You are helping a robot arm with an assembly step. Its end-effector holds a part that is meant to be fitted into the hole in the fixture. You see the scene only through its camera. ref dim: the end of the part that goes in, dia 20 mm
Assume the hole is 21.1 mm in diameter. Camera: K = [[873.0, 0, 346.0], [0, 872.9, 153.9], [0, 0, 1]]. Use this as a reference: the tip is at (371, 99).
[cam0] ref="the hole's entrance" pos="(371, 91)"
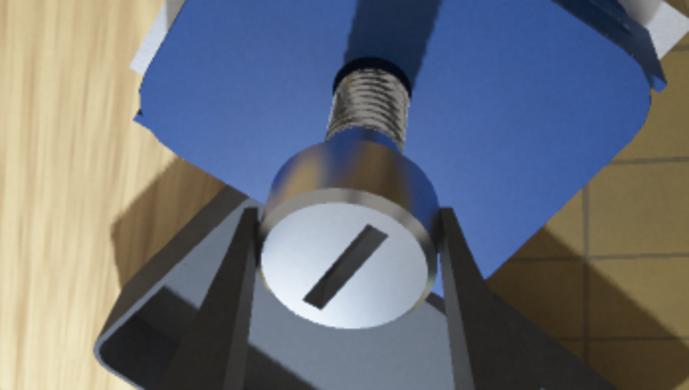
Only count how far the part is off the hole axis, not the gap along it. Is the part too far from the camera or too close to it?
Too far from the camera, by 2.0 mm.
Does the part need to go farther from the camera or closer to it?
Closer to the camera, by 2.0 mm.
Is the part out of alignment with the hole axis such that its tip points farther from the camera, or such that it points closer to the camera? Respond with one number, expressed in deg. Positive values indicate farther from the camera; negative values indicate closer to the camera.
0
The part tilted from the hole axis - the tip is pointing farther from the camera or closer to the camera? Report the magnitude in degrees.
0°
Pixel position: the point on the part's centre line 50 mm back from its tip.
(352, 216)
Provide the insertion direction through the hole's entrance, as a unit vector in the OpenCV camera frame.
[0.13, -0.56, 0.82]
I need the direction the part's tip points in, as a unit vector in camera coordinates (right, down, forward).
[0.11, -0.57, 0.82]
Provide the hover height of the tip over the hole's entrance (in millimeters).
0.3 mm
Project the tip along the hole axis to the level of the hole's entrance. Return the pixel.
(372, 98)
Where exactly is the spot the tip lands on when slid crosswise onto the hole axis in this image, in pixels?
(371, 92)
